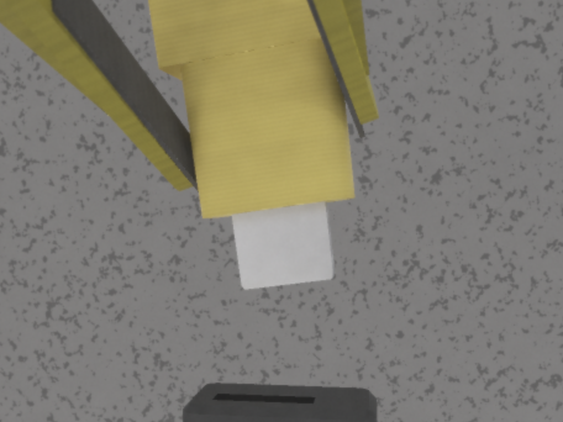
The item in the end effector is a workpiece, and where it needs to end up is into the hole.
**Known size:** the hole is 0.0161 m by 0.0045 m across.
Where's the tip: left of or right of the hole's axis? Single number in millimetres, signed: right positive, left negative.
4

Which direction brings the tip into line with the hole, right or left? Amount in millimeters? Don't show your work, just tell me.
left, 4 mm

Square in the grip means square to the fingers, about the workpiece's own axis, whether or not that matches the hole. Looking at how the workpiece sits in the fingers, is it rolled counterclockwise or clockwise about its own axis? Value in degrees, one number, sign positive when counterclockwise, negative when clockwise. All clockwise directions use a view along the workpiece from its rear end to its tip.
1

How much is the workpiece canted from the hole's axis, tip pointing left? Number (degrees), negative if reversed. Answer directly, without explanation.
-8

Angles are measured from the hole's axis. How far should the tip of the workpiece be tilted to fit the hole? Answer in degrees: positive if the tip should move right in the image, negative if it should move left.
-8°

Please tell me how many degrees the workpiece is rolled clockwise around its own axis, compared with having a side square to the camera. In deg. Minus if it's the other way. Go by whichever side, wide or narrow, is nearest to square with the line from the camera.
10

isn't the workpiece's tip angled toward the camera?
yes

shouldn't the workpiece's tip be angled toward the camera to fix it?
no
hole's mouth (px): (264, 398)
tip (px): (288, 283)
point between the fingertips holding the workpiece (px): (275, 141)
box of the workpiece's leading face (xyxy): [244, 277, 333, 289]
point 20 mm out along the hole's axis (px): (265, 270)
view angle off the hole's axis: 76°
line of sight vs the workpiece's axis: 86°
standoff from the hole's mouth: 18 mm
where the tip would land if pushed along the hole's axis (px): (286, 399)
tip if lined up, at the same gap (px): (265, 283)
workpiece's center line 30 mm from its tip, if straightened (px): (292, 67)
